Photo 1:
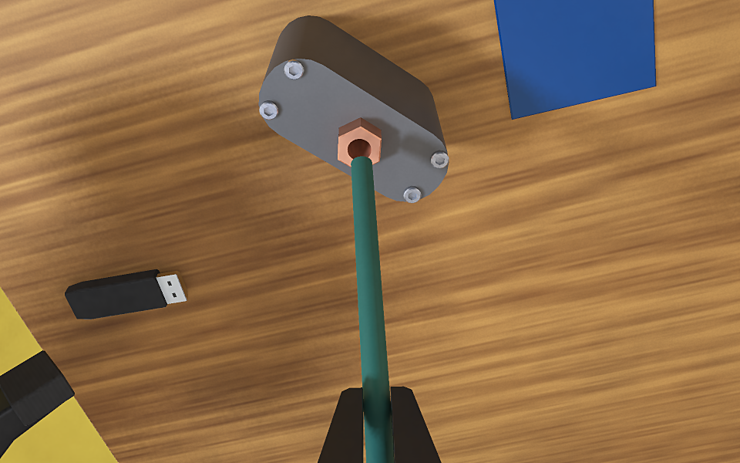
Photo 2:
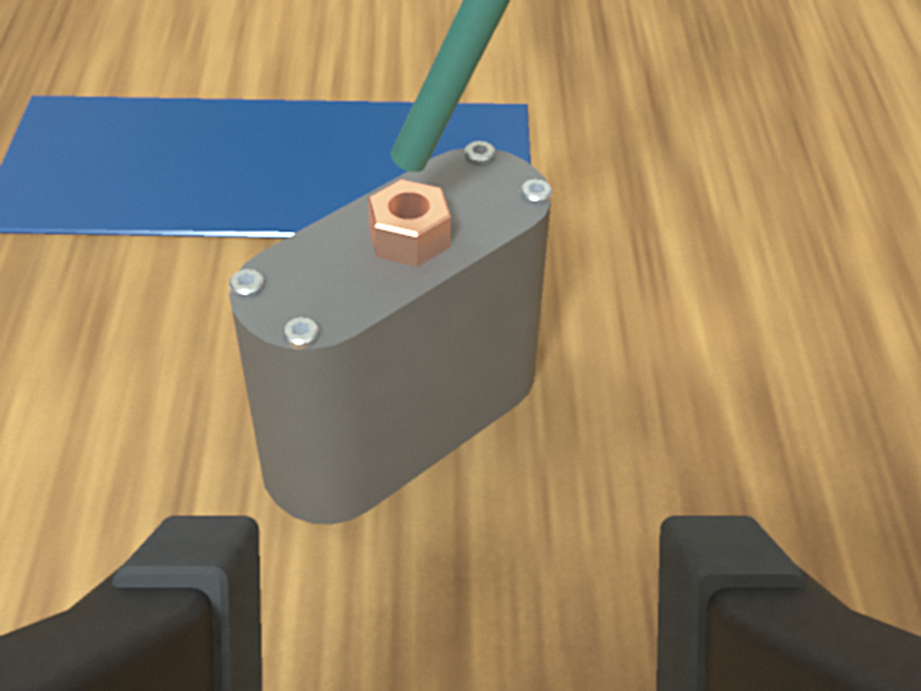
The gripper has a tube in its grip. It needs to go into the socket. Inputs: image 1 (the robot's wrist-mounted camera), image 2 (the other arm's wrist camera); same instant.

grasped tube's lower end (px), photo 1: [361, 163]
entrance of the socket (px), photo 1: [359, 149]
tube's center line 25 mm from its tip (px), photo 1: [366, 233]
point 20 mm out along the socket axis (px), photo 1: [359, 180]
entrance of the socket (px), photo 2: [408, 205]
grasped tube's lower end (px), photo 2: [408, 158]
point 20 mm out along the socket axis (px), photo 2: [406, 106]
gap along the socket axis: 9.5 mm
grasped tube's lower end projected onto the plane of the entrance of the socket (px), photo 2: [409, 203]
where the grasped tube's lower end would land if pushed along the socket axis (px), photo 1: [361, 149]
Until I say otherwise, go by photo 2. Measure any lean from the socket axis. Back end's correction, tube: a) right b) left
b
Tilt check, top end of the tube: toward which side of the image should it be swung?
Left
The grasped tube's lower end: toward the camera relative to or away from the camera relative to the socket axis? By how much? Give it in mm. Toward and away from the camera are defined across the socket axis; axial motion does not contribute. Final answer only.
0.6 mm away
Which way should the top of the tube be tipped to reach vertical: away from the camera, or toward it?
away
